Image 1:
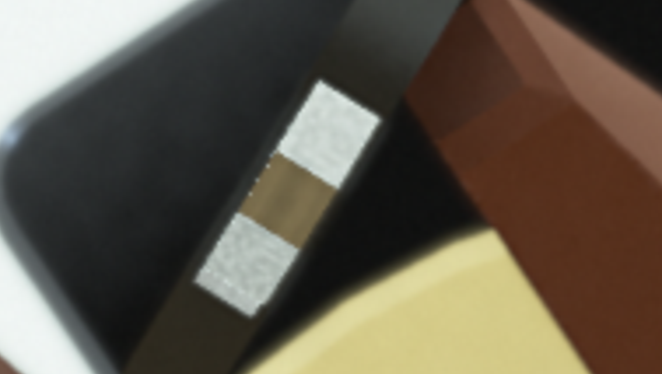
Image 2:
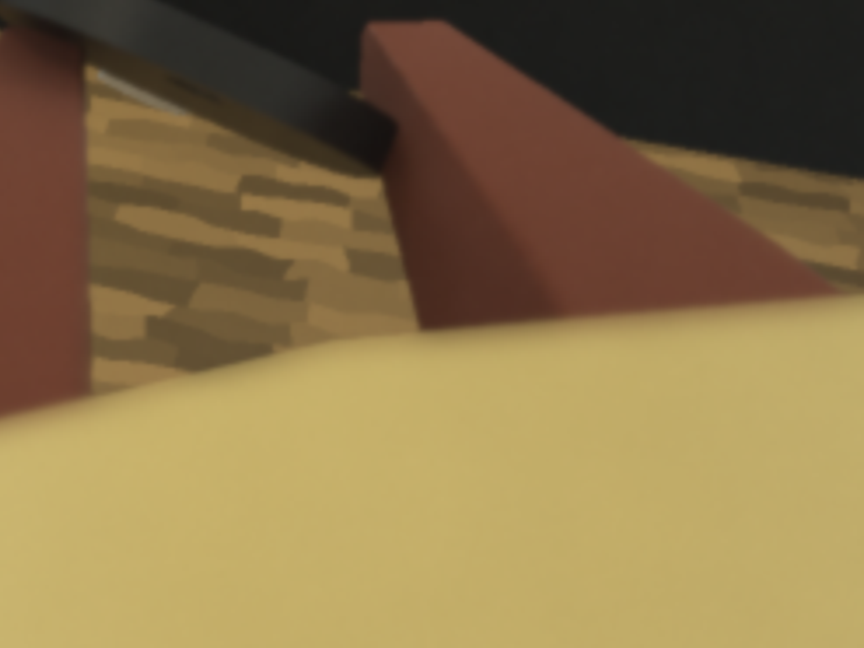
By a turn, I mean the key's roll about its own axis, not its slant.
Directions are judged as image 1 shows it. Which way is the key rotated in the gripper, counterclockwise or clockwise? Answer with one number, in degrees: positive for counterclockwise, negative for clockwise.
25
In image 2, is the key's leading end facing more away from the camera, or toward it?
Away
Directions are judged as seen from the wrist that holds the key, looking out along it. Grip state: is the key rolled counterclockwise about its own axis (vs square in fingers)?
No
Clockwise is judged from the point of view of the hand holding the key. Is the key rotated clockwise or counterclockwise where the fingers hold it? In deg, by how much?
Clockwise, 25 deg
